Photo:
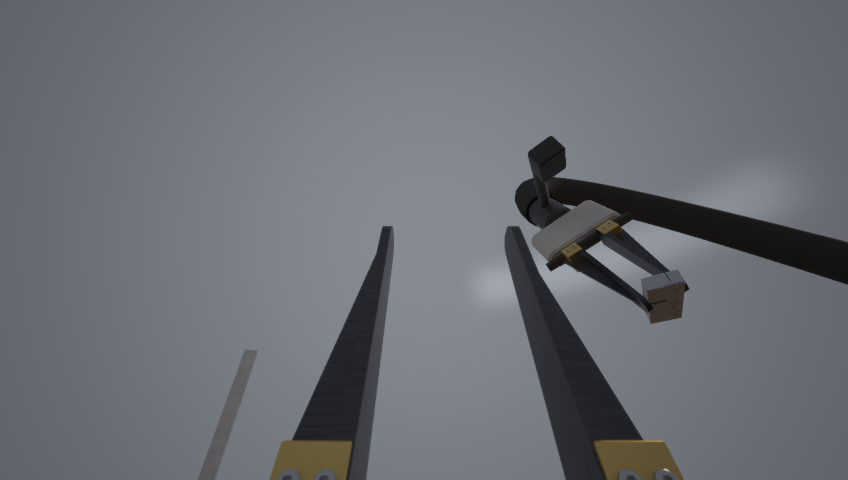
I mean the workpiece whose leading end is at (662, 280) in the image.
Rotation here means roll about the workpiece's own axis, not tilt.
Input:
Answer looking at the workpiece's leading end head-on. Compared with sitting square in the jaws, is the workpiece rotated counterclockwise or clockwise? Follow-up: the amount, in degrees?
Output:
18 degrees clockwise
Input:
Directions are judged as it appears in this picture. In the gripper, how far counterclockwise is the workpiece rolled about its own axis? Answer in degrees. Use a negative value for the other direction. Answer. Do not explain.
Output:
-18
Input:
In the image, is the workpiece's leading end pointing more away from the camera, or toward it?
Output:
Toward
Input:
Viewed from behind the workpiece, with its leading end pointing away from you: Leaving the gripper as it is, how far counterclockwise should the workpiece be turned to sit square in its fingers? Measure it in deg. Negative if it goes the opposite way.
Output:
-18
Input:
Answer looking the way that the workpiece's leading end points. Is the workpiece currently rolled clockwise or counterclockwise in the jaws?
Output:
Counterclockwise
